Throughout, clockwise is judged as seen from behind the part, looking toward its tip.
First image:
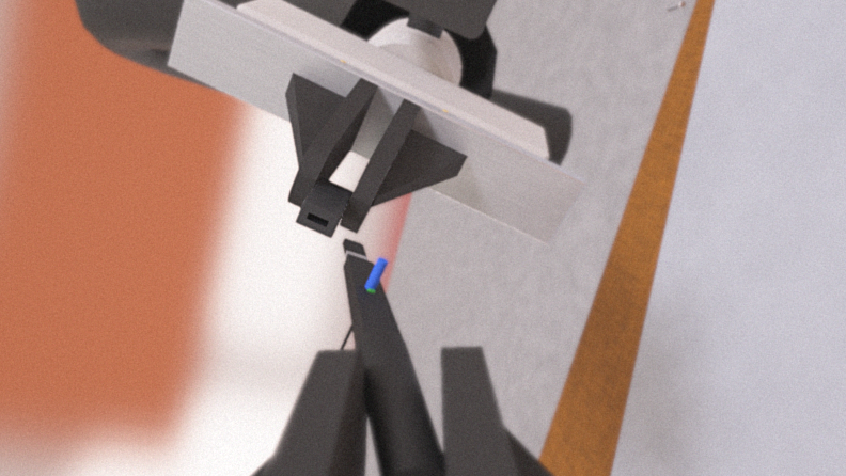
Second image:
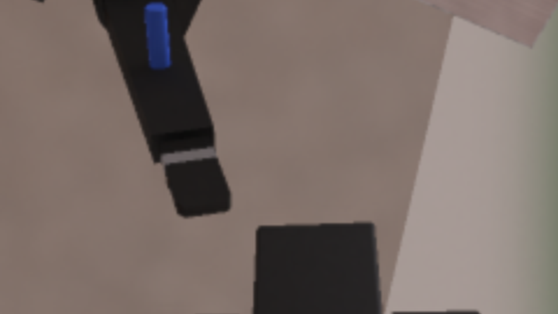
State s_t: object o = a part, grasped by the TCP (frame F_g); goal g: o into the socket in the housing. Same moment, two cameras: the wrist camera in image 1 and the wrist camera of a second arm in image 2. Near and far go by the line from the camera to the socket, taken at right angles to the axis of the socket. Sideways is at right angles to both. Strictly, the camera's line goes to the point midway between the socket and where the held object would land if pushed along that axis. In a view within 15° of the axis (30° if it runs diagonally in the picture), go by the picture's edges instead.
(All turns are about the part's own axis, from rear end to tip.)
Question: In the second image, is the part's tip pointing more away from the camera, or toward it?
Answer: toward
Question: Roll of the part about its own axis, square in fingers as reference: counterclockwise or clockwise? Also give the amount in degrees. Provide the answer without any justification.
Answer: clockwise, 27°
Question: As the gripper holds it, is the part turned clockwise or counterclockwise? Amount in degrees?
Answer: clockwise, 27°
